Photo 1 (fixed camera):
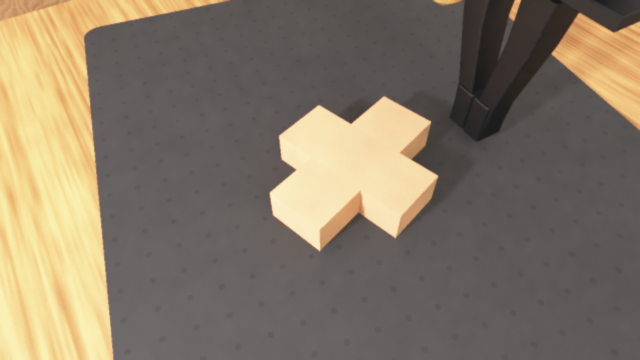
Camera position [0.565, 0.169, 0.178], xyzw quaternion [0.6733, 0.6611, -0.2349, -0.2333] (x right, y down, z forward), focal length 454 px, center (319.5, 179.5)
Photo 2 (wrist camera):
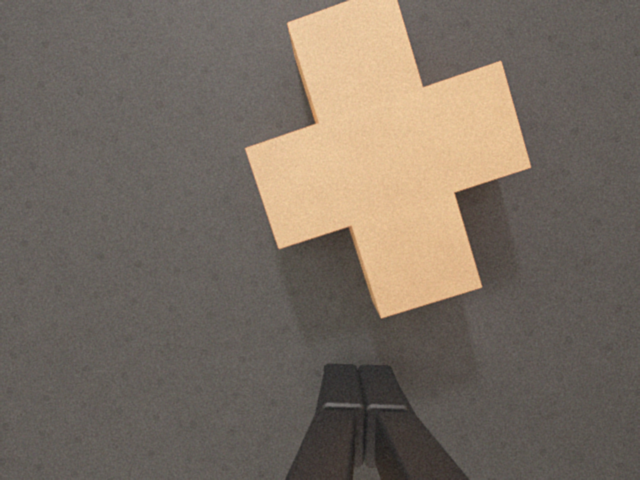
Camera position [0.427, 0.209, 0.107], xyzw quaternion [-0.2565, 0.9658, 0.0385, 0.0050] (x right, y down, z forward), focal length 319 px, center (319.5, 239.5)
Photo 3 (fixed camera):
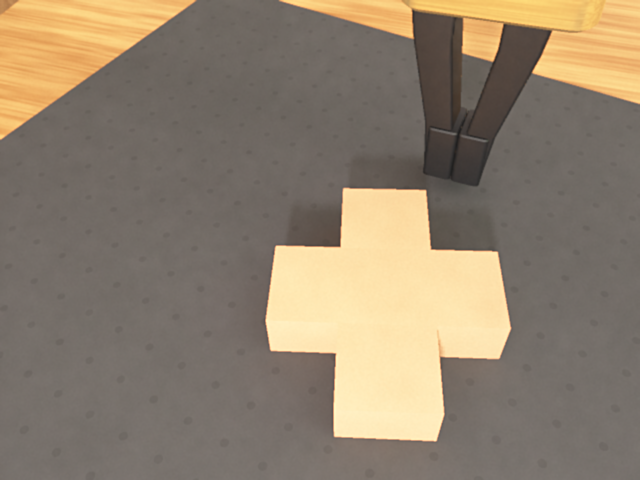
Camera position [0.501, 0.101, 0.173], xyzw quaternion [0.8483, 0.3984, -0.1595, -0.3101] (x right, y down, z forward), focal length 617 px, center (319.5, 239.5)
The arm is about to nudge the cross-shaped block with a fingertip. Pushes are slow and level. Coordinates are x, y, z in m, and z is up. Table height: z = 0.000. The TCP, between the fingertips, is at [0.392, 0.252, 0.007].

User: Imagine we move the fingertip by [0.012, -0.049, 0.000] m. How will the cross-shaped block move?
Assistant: It slides, and turns counterclockwise by about 10° (seen from above).

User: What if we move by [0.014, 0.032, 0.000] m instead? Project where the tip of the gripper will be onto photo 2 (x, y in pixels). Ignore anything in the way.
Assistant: [272, 449]

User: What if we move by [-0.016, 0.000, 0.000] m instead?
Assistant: [398, 412]
